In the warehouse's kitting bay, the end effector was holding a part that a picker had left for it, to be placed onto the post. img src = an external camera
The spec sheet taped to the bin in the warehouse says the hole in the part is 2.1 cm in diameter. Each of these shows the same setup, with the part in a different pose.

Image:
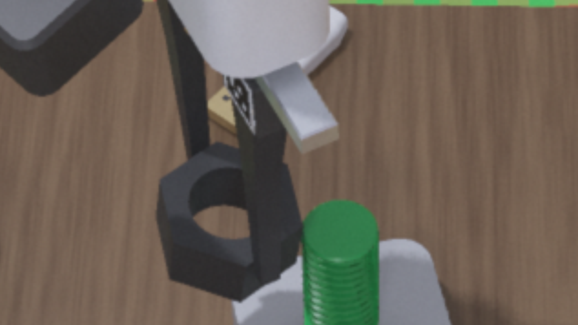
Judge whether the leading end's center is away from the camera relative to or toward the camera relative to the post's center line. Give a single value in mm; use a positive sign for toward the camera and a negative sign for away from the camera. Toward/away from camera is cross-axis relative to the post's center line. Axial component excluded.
+4.2
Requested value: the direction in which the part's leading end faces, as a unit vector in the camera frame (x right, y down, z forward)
[-0.13, 0.57, 0.81]
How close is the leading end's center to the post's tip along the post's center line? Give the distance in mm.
3.1 mm

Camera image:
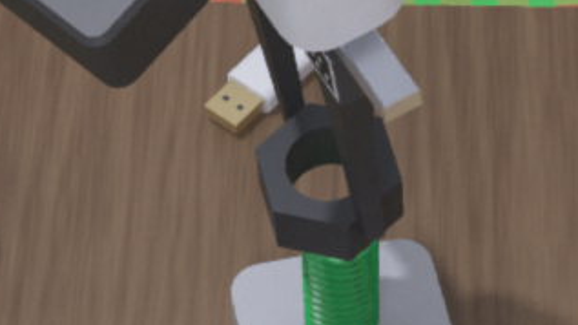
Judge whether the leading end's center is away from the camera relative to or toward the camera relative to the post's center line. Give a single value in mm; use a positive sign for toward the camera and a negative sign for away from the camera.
+0.1
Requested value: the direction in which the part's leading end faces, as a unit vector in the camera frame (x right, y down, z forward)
[0.03, 0.54, 0.84]
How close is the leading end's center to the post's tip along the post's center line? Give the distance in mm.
12.3 mm

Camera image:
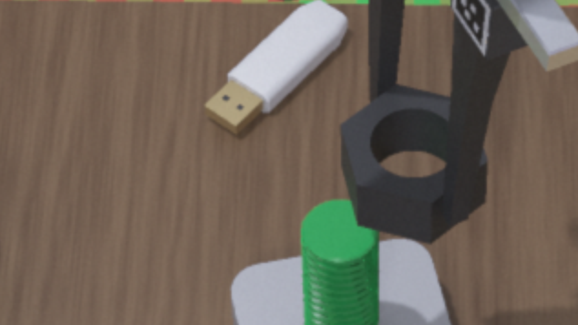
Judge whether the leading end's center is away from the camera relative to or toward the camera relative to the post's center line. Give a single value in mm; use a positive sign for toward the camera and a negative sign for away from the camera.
+1.0
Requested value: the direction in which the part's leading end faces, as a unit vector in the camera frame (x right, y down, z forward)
[0.00, 0.61, 0.79]
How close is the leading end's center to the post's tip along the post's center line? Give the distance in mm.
19.9 mm
